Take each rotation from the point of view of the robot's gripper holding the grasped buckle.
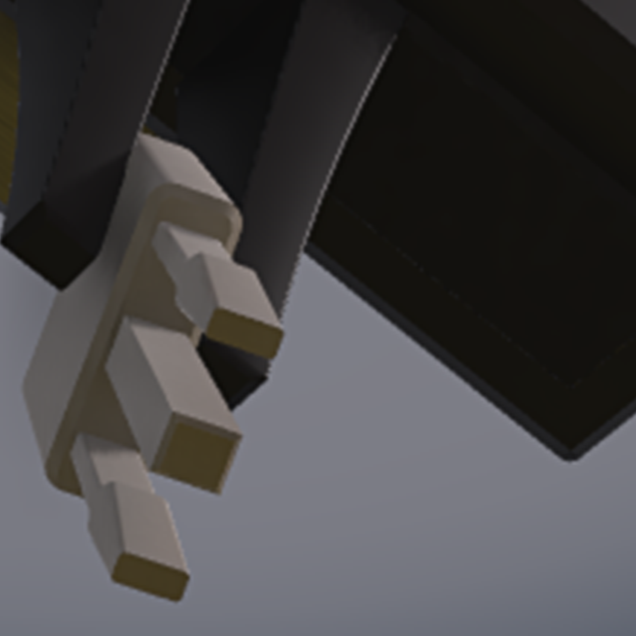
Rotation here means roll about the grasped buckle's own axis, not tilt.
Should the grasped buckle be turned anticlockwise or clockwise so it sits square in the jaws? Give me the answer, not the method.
anticlockwise
